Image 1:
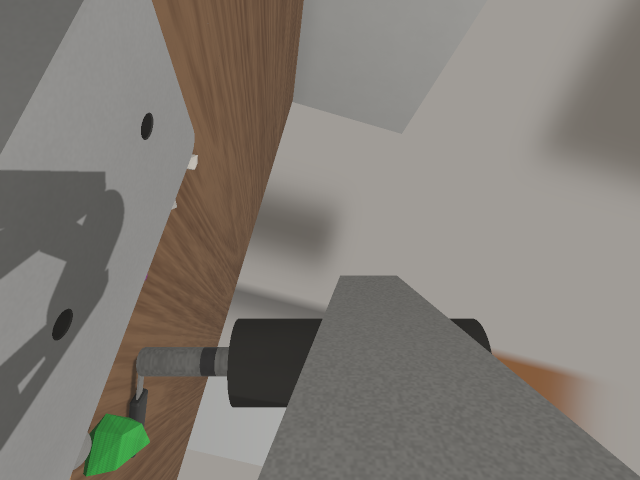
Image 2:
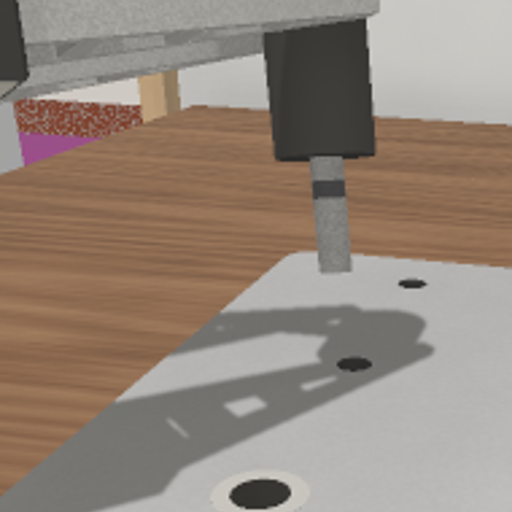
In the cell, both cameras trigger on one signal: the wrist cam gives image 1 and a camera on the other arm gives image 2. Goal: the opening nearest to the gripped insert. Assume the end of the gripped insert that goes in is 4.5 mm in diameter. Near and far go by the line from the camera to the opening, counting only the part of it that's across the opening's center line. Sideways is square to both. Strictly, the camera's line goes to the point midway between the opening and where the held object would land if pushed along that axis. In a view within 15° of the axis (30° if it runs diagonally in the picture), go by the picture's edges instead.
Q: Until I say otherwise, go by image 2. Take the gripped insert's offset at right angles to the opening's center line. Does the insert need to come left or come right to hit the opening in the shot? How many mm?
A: Right, 2 mm

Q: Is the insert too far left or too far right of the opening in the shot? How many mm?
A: Left, 2 mm

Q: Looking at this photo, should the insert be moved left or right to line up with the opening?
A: It should be moved right.

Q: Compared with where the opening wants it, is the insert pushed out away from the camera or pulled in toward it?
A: Pulled in

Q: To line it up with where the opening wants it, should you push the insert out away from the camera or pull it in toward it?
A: Push out

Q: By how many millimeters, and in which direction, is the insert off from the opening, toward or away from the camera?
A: 2 mm toward the camera

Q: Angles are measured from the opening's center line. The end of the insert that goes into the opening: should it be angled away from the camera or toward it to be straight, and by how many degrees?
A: Away from the camera, 15.2°

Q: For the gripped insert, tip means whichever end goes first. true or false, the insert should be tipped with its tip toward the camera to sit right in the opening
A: false

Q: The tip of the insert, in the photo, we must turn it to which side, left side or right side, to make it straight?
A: left

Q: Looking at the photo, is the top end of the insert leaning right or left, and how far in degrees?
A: Left, 3.4°

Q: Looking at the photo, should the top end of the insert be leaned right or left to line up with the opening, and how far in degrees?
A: Right, 3.4°
